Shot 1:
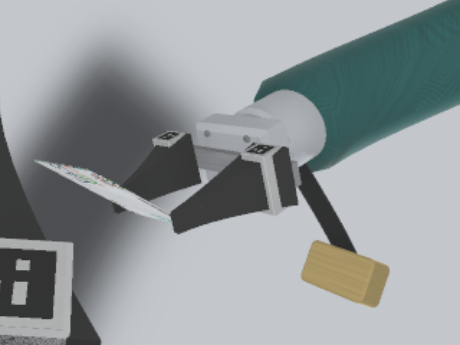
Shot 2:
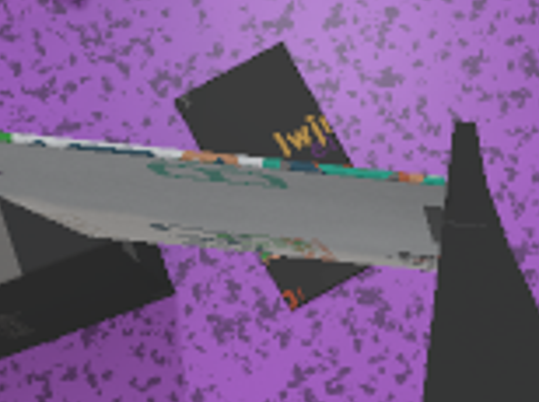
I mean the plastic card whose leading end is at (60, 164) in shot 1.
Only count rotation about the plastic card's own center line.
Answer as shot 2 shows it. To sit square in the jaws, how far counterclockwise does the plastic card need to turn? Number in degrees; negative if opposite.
+2
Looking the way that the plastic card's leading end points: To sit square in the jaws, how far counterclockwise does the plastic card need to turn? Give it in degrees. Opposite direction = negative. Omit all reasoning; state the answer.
+2
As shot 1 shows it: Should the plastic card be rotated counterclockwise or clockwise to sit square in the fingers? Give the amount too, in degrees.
Clockwise, 2 degrees
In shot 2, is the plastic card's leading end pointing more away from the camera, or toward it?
Away
